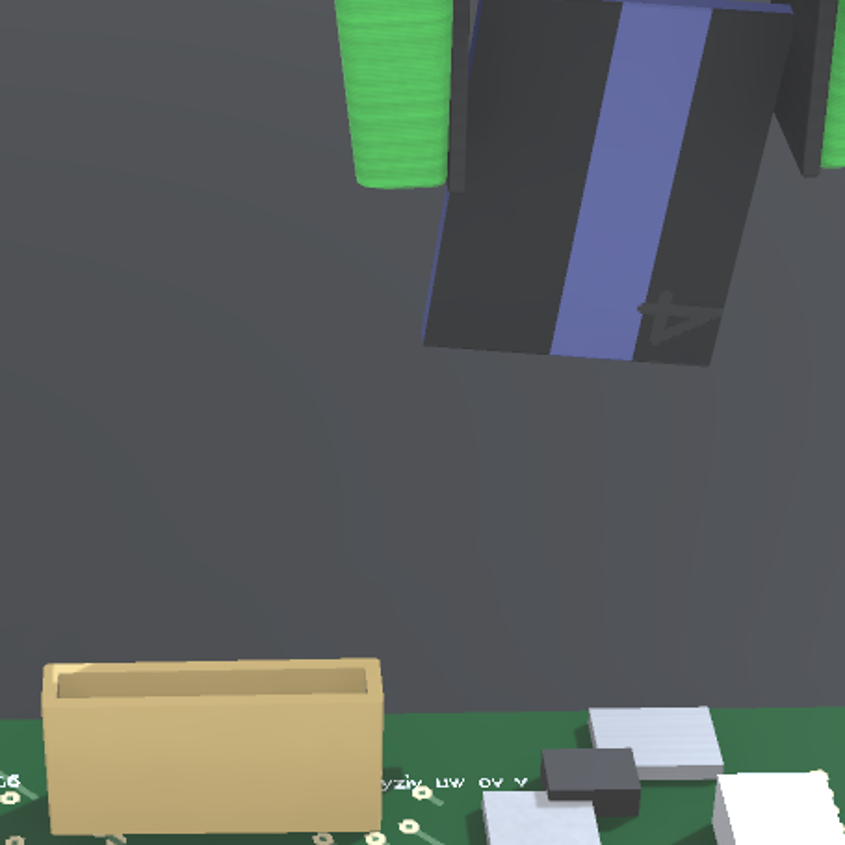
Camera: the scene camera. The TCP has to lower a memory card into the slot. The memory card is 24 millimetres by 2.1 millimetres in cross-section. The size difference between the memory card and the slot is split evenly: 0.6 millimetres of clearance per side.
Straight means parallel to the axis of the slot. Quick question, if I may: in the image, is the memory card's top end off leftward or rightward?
It is off 7° rightward.
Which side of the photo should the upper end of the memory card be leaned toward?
The left.
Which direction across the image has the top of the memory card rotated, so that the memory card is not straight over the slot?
Right
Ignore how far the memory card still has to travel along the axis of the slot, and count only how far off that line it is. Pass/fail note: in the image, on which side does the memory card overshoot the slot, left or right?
Right
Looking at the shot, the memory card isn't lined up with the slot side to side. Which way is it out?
Right
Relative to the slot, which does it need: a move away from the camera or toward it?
toward
